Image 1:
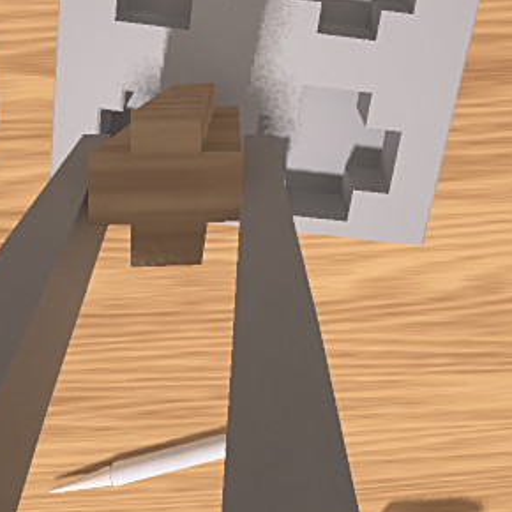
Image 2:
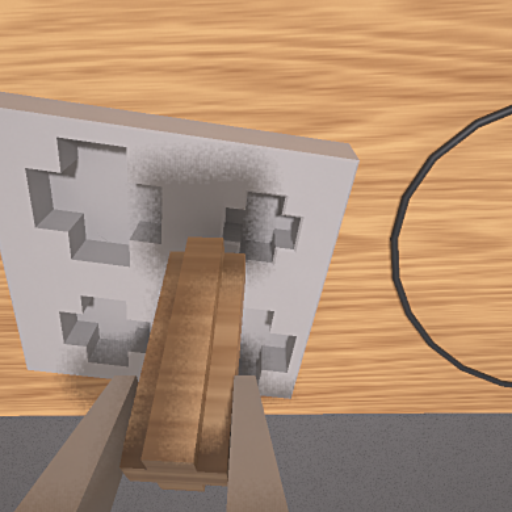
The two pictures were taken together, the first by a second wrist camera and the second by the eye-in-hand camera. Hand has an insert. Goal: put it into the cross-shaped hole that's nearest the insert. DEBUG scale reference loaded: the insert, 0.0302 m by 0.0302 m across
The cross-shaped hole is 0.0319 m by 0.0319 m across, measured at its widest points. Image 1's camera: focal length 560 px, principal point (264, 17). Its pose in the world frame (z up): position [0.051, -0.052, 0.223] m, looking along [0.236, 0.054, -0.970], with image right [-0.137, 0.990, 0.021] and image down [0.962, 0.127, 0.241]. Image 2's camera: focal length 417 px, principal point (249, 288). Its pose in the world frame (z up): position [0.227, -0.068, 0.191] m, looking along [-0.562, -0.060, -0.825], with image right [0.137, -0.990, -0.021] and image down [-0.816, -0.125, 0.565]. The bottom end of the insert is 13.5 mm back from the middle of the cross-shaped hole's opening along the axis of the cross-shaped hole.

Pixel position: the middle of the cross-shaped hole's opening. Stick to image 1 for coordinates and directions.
(142, 134)
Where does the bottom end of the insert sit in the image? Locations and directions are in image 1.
(195, 127)
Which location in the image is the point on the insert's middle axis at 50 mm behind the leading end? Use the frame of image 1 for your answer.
(181, 155)
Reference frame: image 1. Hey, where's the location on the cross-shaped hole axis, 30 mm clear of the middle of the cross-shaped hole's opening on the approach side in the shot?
(124, 175)
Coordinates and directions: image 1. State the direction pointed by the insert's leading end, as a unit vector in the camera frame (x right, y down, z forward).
[-0.05, 0.05, 1.00]
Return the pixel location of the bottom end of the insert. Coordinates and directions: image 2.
(209, 263)
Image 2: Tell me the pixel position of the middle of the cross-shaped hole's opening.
(260, 230)
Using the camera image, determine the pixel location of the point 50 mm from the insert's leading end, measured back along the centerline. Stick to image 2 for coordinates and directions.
(191, 373)
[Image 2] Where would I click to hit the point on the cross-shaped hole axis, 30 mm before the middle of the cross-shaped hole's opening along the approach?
(260, 266)
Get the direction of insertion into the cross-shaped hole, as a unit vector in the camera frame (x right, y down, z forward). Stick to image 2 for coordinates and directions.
[0.02, -0.57, 0.82]
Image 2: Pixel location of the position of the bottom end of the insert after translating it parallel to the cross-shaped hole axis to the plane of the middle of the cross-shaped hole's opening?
(212, 247)
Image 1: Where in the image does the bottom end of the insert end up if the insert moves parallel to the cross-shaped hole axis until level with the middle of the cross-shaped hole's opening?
(198, 111)
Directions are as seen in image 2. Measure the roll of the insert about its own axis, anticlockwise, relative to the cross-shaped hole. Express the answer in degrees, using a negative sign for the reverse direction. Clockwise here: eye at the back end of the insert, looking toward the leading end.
8
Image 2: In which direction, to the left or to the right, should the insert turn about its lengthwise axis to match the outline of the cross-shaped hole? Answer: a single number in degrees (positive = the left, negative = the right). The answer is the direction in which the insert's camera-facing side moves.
-8
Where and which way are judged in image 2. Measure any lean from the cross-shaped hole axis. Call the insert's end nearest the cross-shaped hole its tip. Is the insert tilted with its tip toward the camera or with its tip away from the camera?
It's tilted 17° with its tip toward the camera.
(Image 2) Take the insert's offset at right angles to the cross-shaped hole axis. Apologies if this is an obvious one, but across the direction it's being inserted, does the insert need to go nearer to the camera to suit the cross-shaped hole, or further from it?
nearer
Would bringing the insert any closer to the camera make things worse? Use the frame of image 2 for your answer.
No
